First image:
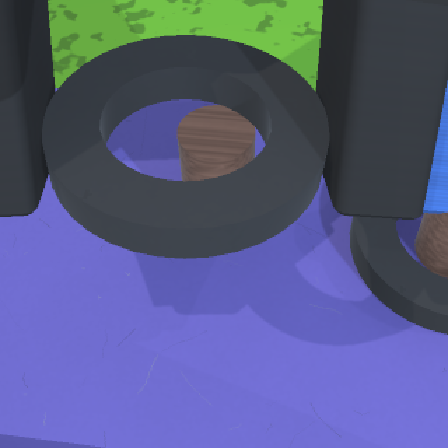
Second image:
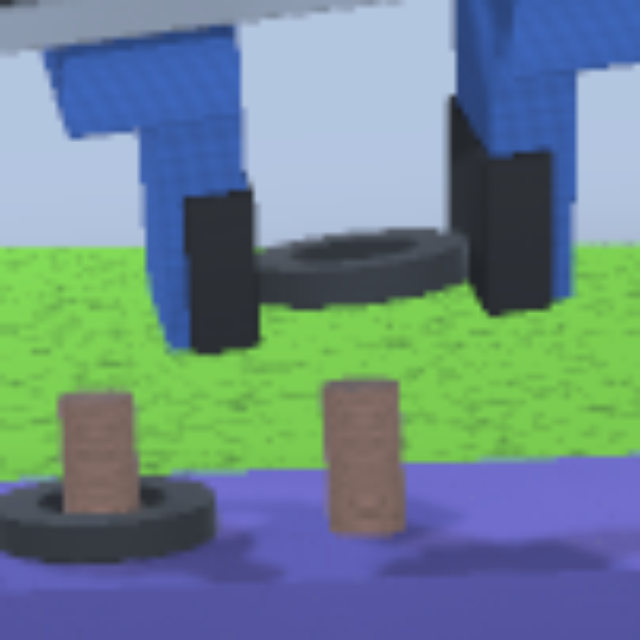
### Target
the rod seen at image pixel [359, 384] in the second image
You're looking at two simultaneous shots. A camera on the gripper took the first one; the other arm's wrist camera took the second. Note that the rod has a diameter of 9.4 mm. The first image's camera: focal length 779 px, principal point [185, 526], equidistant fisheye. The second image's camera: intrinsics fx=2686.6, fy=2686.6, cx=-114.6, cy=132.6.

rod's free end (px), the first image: [216, 131]
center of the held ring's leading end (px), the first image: [185, 152]
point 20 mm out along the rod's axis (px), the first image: [209, 1]
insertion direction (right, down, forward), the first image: [0.06, 0.26, 0.96]
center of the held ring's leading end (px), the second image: [358, 286]
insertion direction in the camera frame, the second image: [0.07, 0.99, 0.08]
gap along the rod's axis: 10.0 mm
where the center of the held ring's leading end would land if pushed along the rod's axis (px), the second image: [362, 365]
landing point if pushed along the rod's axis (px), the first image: [191, 211]
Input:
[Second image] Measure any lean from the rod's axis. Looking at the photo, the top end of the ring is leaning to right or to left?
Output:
left
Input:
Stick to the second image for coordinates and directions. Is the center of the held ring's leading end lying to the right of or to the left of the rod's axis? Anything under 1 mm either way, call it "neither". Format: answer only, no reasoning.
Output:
neither
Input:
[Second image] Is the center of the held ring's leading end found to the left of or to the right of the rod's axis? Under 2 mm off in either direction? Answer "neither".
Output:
neither
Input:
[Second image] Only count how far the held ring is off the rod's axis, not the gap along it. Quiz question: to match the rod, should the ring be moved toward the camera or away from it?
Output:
Toward it
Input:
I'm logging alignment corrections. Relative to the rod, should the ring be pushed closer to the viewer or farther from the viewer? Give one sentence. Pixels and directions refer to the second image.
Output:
It should be pushed closer to the viewer.
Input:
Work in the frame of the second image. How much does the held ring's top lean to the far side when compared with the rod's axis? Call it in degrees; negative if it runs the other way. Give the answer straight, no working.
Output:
-2
